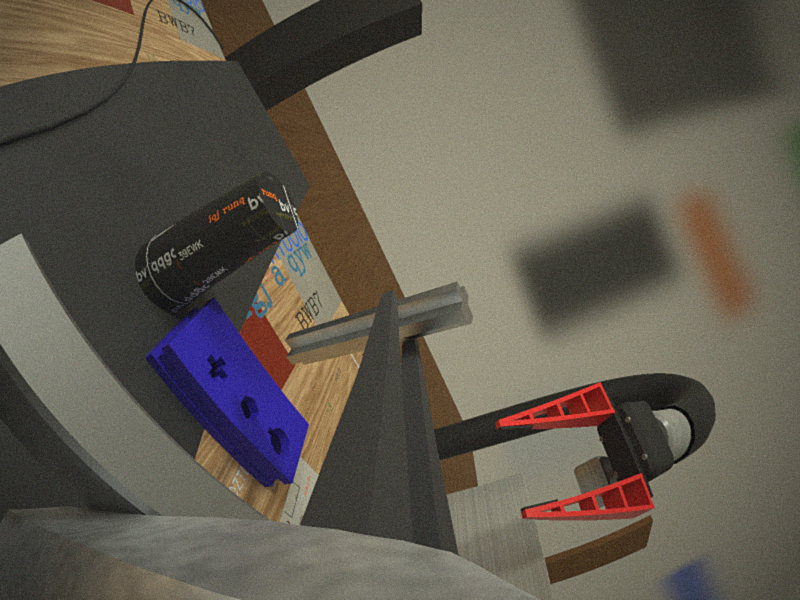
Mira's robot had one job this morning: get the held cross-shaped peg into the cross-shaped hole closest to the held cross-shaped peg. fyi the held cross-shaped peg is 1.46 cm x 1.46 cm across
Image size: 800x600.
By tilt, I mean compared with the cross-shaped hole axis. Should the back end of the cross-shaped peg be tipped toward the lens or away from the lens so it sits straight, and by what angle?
Away from the lens, 14°
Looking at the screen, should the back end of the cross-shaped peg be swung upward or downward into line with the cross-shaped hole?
upward
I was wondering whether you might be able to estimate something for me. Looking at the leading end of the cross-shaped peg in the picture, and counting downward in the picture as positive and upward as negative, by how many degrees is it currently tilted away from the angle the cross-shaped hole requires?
-4°
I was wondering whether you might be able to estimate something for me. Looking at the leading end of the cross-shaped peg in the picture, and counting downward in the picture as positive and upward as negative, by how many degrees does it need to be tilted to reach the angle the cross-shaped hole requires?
+4°
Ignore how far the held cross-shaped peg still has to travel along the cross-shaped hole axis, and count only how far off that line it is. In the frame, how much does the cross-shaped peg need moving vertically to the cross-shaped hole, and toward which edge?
6 mm, toward the top edge
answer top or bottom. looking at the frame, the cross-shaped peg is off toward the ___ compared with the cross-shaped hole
bottom
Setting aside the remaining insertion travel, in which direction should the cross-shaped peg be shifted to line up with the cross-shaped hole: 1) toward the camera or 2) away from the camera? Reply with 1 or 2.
2
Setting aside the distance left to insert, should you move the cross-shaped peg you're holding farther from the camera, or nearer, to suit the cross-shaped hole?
Farther
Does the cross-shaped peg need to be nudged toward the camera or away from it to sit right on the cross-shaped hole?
Away from it
